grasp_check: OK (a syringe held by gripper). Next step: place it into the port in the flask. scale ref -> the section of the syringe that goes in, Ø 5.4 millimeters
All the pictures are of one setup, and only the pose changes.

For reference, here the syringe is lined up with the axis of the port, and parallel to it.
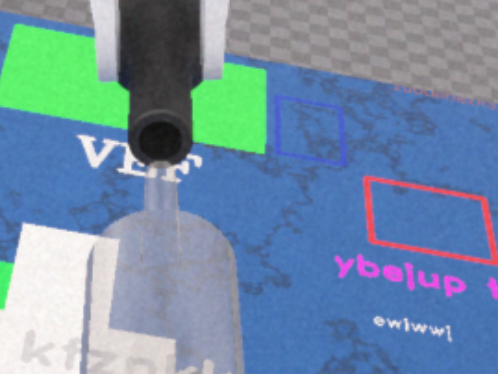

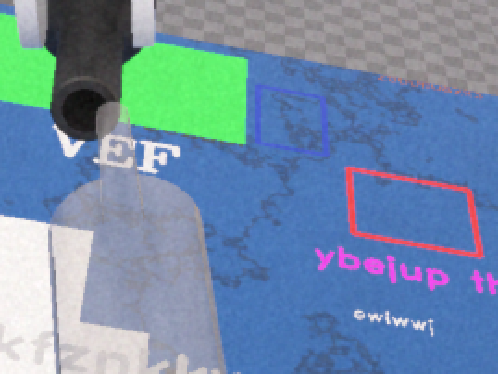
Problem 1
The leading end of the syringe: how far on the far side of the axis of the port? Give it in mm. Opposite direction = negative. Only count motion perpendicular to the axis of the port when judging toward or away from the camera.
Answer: -0.3
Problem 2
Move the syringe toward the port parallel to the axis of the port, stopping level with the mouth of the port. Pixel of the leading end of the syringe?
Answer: (112, 110)
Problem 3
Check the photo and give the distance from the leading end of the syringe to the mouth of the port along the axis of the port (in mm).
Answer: 1.2

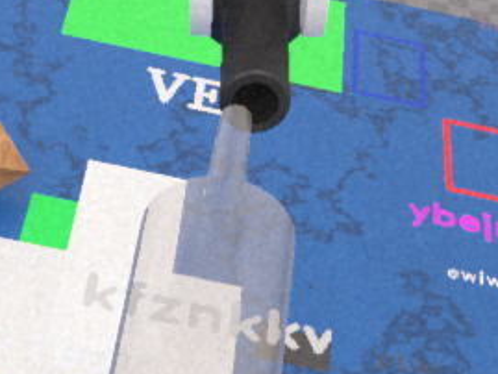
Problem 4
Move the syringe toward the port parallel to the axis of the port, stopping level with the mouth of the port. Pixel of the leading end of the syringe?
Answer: (236, 103)
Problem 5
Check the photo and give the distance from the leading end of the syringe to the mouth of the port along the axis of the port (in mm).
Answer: 3.6

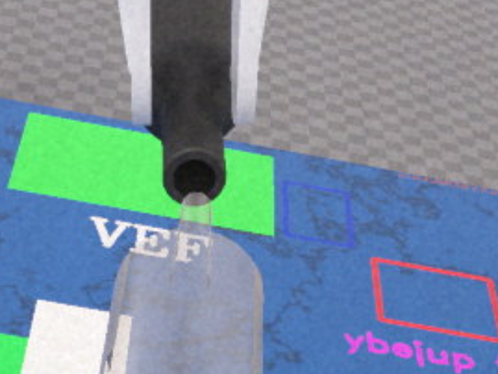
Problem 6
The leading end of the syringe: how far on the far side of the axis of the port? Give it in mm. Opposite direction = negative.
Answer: -0.2
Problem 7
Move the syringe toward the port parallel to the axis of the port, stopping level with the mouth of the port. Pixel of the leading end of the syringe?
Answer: (195, 177)
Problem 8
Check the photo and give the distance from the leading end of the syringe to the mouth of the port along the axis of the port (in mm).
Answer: 8.8

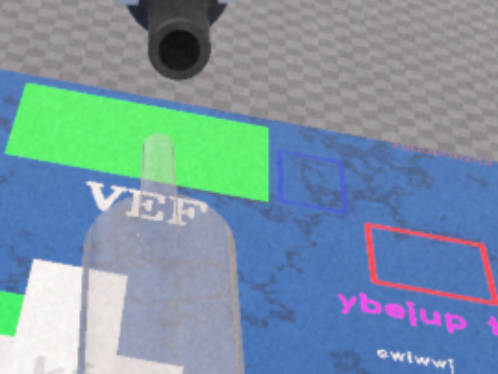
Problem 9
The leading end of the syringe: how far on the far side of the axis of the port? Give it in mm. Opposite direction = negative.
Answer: 2.9
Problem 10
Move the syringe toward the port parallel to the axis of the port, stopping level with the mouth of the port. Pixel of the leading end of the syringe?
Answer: (157, 69)
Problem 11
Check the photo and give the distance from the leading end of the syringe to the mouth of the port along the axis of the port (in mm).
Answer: 26.9
